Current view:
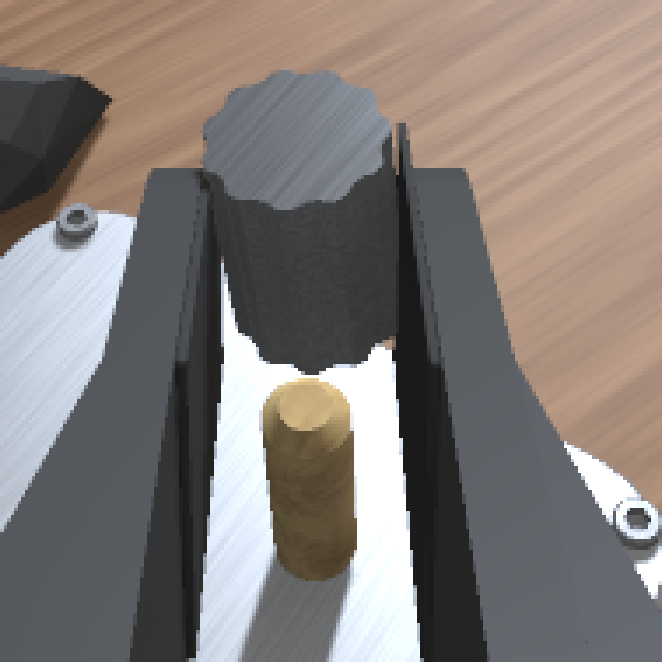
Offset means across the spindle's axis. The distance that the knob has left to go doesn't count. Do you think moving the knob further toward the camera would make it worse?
No

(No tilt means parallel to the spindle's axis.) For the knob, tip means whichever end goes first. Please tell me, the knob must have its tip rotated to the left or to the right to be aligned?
To the left.

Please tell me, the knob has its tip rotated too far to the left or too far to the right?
Too far to the right.

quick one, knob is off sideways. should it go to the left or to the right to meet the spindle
to the left

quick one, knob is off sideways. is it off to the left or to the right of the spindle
to the right
